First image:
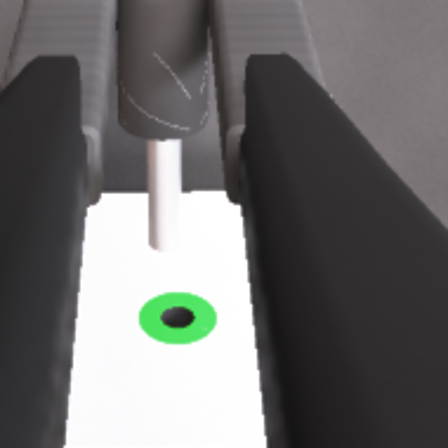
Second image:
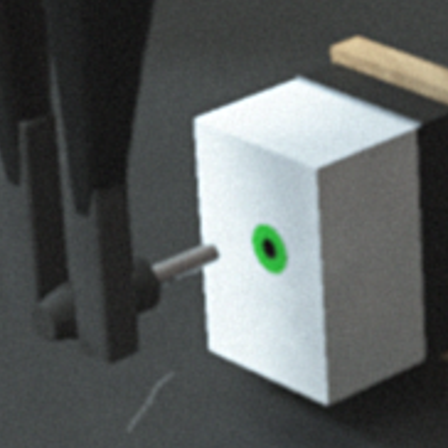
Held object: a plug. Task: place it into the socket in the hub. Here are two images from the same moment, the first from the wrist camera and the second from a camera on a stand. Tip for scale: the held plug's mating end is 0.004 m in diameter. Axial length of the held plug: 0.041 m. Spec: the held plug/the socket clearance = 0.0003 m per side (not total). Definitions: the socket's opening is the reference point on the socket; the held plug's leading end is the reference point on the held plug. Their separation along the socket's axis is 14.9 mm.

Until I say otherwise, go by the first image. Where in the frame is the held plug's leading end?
(164, 246)
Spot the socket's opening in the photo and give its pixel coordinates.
(177, 317)
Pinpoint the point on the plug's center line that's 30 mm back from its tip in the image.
(162, 25)
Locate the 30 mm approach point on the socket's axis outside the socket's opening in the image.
(177, 116)
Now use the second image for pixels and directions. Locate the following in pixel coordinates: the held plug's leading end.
(215, 251)
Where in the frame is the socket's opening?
(269, 249)
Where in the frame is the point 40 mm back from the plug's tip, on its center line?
(49, 321)
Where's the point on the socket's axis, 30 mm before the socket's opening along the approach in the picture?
(150, 299)
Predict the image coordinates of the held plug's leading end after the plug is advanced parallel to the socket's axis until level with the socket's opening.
(274, 226)
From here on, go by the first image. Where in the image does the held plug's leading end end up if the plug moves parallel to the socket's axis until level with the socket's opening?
(164, 345)
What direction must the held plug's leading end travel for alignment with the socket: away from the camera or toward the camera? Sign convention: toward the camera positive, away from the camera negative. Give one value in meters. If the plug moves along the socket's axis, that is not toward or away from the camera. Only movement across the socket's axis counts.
-0.005
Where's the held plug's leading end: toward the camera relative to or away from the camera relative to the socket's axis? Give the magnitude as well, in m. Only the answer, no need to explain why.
Toward, 0.005 m
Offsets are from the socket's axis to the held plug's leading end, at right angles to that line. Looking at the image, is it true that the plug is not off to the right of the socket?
Yes
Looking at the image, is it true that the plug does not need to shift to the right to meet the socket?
No
